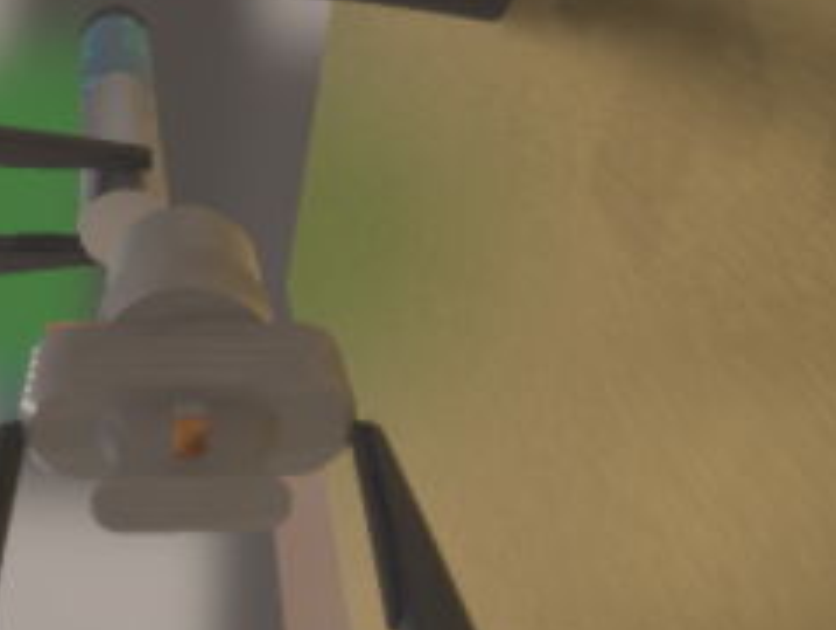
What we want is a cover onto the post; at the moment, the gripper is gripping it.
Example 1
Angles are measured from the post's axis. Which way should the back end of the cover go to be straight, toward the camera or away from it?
Away from the camera, by 9.0°.

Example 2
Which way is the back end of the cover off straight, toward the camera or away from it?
Toward the camera, by 9.0°.

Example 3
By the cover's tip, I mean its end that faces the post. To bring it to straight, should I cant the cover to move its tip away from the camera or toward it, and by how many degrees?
Tip toward the camera, 9.0°

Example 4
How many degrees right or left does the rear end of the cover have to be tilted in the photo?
3.2° right.

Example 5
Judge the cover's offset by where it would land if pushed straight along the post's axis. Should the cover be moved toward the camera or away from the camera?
away from the camera

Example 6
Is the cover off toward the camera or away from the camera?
toward the camera

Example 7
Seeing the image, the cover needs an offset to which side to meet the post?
The left

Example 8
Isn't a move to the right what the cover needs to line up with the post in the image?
No

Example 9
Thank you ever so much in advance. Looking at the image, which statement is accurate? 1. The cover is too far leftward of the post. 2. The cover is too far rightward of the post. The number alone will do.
2
